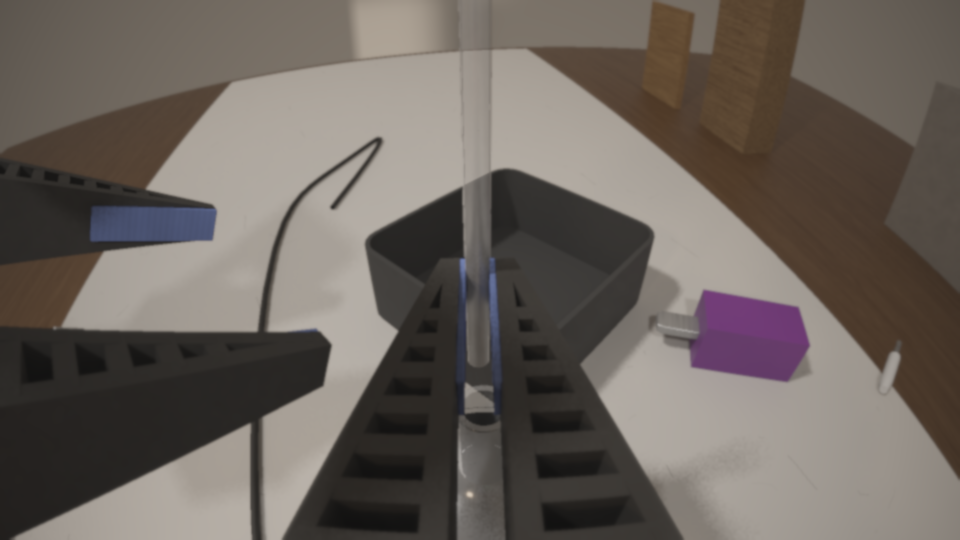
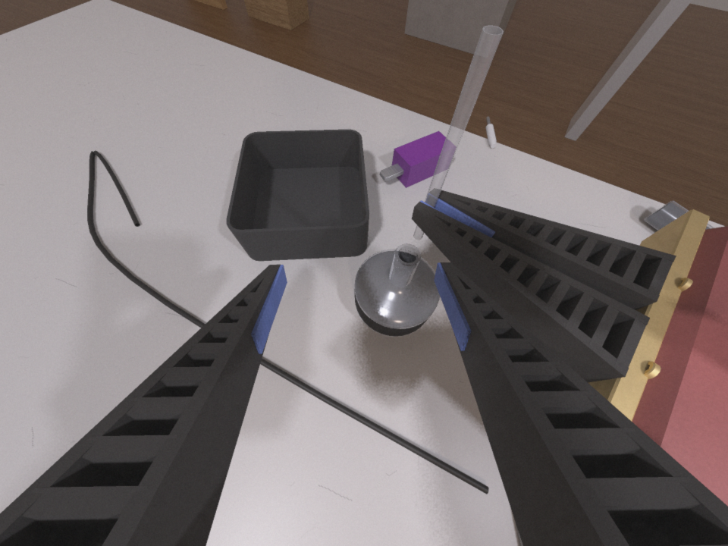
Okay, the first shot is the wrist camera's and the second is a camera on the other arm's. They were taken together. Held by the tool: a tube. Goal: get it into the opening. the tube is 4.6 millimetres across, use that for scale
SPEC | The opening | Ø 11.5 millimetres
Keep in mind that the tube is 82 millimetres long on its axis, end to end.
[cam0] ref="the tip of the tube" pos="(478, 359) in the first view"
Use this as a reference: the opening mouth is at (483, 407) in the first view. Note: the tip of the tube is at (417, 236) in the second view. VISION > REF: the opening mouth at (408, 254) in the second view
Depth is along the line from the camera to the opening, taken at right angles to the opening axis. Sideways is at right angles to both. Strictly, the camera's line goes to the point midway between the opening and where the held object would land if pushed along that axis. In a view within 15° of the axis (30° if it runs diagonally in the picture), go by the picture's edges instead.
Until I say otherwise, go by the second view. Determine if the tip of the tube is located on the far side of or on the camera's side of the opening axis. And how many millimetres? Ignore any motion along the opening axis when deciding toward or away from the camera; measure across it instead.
camera's side, 2 mm
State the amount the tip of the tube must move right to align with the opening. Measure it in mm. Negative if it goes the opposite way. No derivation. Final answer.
-2
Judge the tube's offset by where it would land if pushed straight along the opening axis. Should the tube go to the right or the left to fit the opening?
It should go to the left.
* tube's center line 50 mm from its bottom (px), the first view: (476, 147)
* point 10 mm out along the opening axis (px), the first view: (483, 384)
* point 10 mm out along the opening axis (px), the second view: (411, 245)
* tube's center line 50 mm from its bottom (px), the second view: (448, 150)
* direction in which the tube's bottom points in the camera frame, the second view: [-0.02, 0.46, 0.89]
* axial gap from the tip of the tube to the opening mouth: 22 mm
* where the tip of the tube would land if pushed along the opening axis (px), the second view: (410, 258)
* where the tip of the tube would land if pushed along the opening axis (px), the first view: (479, 415)
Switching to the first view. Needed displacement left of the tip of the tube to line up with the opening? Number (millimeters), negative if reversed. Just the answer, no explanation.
-1
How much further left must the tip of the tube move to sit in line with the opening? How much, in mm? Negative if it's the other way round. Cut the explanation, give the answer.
-1
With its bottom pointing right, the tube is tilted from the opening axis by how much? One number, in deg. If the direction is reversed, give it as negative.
0
